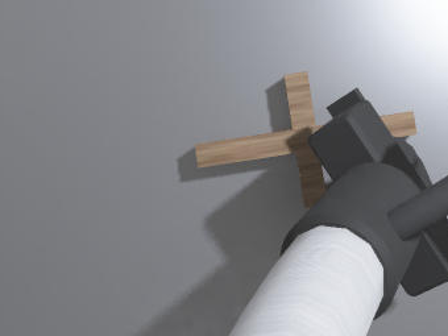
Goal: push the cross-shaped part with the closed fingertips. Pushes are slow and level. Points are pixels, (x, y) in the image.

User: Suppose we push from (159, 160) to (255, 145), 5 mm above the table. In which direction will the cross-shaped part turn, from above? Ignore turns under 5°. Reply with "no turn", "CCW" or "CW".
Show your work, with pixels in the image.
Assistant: In the image, it goes mostly right.
The center of mass is at (305, 139).
The push's line passes through the center of mass.
Pushing right, through the center of mass, slides it with almost no turn.
Answer: no turn
